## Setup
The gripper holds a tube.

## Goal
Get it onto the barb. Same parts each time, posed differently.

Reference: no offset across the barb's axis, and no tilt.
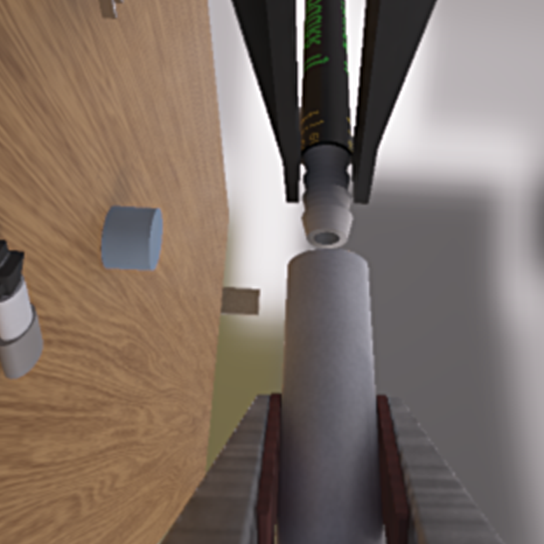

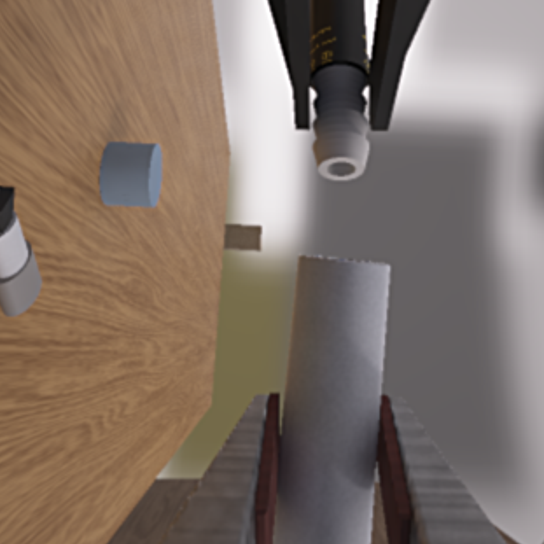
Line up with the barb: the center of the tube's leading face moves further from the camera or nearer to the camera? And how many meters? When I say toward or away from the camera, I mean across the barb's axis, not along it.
0.0037 m nearer
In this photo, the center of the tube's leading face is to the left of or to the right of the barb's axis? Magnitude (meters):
0.0001 m right
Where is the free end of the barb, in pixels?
[341, 169]

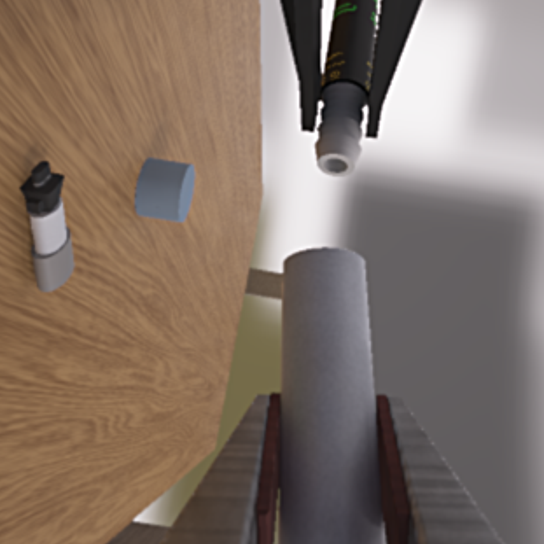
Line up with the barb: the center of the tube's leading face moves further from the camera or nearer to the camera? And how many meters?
0.0000 m
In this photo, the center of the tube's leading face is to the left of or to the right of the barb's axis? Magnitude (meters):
0.0000 m
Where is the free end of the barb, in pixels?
[335, 165]

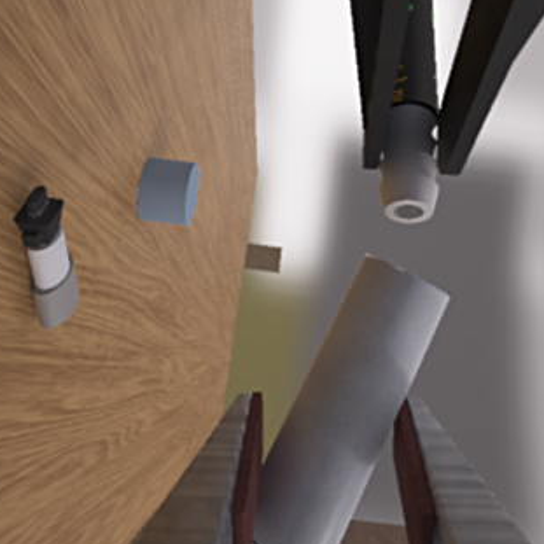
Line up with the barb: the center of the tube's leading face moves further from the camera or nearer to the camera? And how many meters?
0.0040 m nearer
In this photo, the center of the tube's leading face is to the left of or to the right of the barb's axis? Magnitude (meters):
0.0005 m left
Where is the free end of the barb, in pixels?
[408, 212]

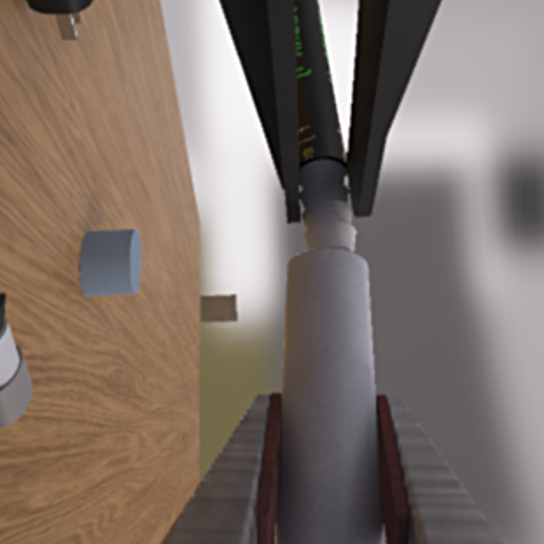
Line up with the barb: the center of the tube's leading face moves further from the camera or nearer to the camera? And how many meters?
0.0007 m further
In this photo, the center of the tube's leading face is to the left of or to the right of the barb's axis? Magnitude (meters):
0.0014 m left
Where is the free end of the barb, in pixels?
[332, 256]

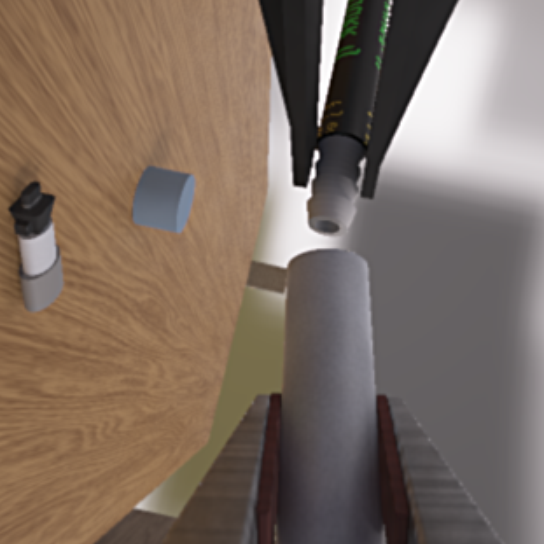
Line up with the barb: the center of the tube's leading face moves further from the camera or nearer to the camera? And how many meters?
0.0007 m further
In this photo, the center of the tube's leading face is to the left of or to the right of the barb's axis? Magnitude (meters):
0.0014 m right
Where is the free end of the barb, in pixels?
[327, 226]

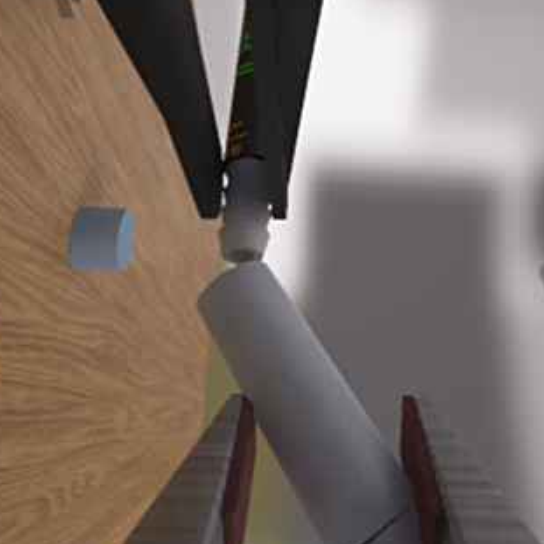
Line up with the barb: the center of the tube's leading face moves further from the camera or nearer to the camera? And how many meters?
0.0012 m nearer
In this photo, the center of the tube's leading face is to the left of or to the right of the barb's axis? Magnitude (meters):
0.0012 m left
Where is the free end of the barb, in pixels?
[242, 256]

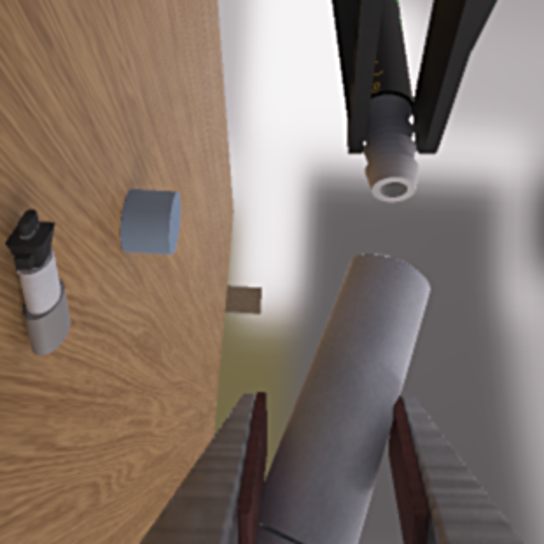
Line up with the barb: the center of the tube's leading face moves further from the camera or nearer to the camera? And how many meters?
0.0104 m nearer
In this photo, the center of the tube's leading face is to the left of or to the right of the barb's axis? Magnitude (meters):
0.0023 m left
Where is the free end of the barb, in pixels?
[393, 189]
